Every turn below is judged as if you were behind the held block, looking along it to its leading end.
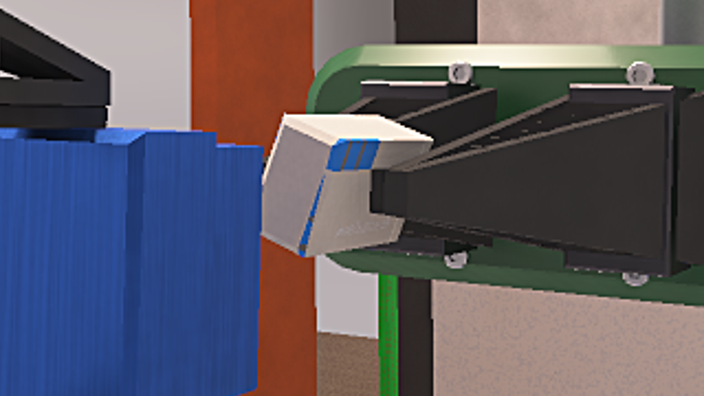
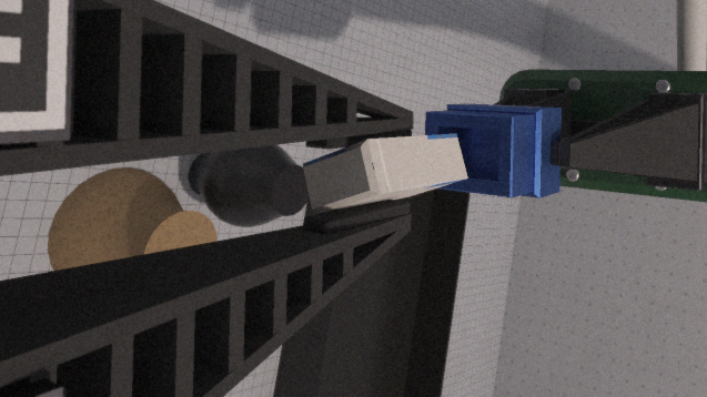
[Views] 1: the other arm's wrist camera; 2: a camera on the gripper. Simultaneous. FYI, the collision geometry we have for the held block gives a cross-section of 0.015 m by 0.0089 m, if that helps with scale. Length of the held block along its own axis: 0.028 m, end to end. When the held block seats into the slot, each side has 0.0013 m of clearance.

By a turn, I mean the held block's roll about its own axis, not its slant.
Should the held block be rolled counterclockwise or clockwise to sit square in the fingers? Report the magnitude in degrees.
Clockwise, 20°
